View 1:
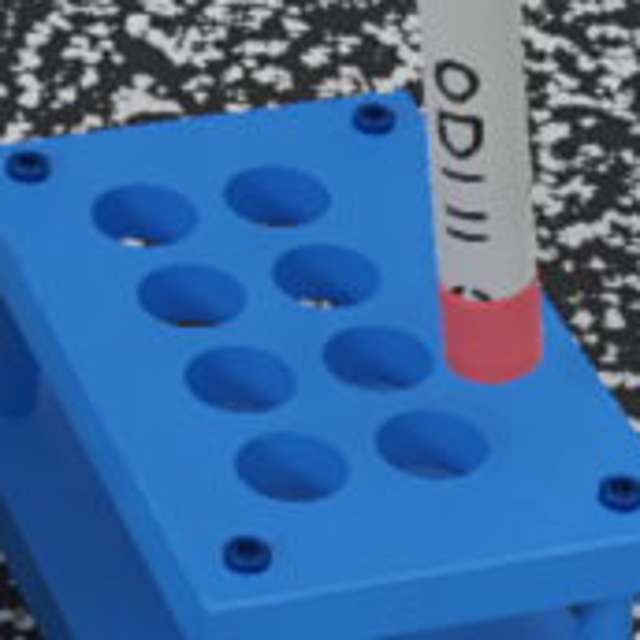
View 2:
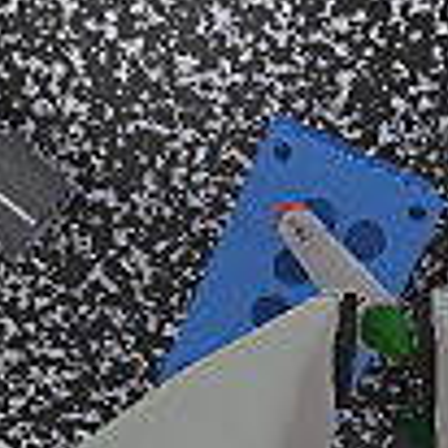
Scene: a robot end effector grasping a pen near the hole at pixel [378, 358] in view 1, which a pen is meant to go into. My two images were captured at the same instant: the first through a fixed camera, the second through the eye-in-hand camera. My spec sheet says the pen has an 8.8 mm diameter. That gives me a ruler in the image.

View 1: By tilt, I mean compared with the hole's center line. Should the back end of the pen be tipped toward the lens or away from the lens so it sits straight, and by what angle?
Away from the lens, 8°

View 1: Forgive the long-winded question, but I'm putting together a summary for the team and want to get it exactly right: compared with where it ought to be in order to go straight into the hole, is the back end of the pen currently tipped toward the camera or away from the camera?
Toward

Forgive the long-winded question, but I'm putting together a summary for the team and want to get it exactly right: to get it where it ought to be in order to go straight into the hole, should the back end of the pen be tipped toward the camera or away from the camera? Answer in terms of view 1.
Away

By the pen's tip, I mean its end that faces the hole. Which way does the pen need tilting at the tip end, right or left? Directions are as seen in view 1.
Left

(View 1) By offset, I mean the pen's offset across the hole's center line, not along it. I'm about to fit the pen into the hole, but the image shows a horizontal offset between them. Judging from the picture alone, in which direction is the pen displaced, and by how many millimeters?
Right, 10.3 mm.

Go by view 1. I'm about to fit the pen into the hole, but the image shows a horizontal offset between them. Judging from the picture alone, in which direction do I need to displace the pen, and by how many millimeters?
Left, 10.3 mm.

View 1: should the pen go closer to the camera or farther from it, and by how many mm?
farther from the camera, 8.5 mm
